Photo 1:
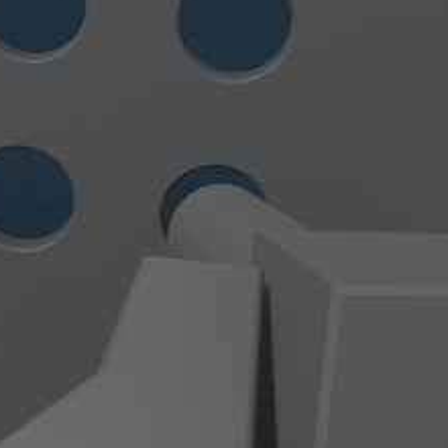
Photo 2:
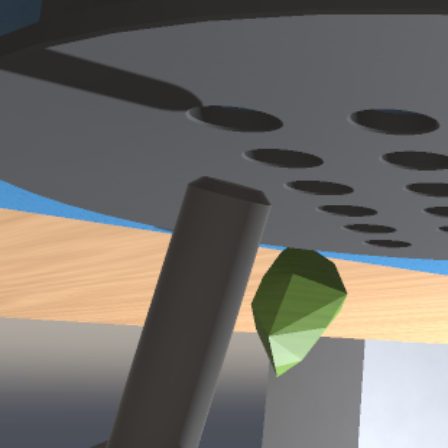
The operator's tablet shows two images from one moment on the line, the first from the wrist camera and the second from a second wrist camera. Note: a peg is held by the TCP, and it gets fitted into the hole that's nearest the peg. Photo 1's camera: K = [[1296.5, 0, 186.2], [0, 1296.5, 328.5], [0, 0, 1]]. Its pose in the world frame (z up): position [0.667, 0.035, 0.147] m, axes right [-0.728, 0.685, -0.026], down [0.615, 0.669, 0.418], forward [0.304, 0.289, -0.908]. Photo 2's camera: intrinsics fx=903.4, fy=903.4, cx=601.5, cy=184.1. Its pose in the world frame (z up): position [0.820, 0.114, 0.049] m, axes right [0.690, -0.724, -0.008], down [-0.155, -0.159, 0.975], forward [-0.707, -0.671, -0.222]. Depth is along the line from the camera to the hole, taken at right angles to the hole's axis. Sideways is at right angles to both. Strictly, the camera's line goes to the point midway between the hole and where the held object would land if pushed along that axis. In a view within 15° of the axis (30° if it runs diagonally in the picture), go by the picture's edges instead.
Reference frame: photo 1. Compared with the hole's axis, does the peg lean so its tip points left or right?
Left
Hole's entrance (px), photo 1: (214, 218)
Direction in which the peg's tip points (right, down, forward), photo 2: [0.27, -0.96, 0.07]
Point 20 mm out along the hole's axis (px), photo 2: (220, 267)
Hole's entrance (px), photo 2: (235, 119)
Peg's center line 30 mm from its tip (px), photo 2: (166, 402)

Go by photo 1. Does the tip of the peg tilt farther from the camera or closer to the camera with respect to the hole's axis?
Farther
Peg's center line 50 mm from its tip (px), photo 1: (413, 391)

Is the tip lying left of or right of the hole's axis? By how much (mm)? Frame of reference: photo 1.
Right, 0.1 mm
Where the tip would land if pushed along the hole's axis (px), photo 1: (215, 205)
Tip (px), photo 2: (233, 184)

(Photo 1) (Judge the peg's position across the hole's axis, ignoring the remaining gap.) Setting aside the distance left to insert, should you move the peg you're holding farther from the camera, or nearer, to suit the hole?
Farther
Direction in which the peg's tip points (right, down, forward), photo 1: [-0.24, -0.28, 0.93]
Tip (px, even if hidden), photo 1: (215, 233)
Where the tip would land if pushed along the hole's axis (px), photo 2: (239, 122)
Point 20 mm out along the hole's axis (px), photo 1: (213, 290)

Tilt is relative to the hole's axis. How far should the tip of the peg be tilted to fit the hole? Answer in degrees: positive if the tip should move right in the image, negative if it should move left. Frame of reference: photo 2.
-11°

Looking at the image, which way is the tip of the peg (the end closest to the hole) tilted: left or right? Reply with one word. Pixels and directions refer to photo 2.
right

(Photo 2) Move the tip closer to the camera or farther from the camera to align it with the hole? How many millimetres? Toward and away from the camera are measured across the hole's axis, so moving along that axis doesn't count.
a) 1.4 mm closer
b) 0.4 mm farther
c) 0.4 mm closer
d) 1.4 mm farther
a
